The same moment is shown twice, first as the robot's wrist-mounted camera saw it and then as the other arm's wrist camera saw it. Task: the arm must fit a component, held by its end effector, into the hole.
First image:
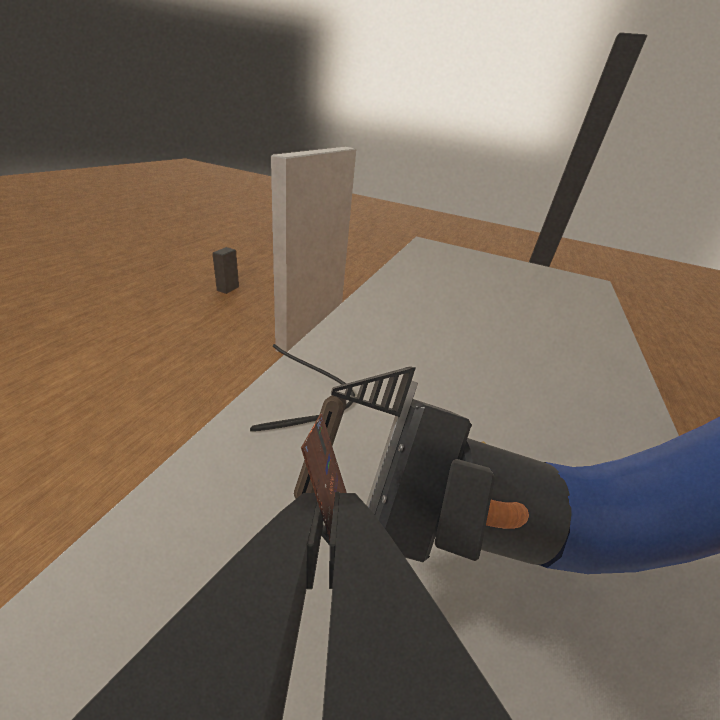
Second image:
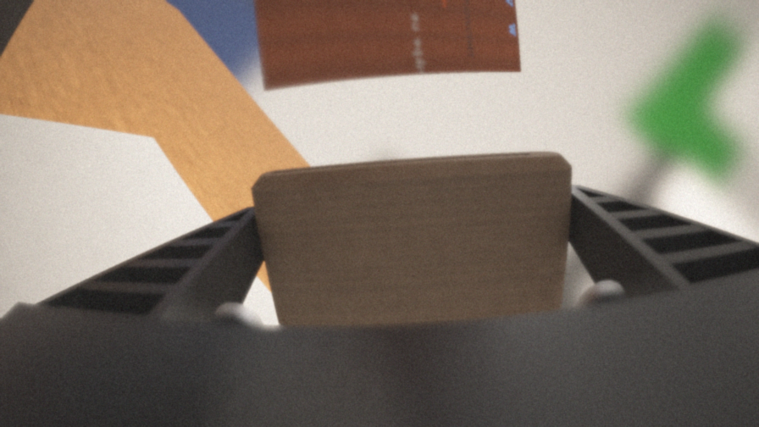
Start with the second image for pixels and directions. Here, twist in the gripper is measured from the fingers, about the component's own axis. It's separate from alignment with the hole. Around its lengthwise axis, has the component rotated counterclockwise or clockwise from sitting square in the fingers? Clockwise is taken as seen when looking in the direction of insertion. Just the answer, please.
Counterclockwise

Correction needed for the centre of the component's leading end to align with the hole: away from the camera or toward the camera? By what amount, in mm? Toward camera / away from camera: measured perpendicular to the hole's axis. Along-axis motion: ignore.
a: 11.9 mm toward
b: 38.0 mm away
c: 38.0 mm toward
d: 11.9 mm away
d

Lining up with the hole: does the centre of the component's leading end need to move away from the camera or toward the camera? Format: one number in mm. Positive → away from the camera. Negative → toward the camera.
11.9

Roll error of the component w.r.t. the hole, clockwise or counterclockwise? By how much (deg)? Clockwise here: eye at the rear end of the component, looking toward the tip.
Counterclockwise, 36°

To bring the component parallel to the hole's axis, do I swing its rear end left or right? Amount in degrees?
0°

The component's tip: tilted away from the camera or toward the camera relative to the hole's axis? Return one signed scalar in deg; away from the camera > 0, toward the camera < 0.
3

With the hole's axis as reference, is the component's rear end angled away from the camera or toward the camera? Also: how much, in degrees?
Toward, 3°
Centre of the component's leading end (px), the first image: (335, 458)
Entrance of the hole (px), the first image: (316, 453)
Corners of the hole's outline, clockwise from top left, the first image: (329, 411), (332, 412), (304, 496), (301, 495)
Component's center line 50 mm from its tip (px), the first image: (330, 487)
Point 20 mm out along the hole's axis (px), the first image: (311, 461)
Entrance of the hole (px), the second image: (400, 161)
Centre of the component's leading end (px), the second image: (422, 74)
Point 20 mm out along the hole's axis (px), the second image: (391, 64)
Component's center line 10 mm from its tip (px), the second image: (417, 17)
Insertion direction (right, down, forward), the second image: [0.09, 0.96, 0.28]
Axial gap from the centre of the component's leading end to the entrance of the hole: 16.4 mm
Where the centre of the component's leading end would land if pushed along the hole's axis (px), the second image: (430, 169)
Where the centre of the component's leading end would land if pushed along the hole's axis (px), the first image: (337, 451)
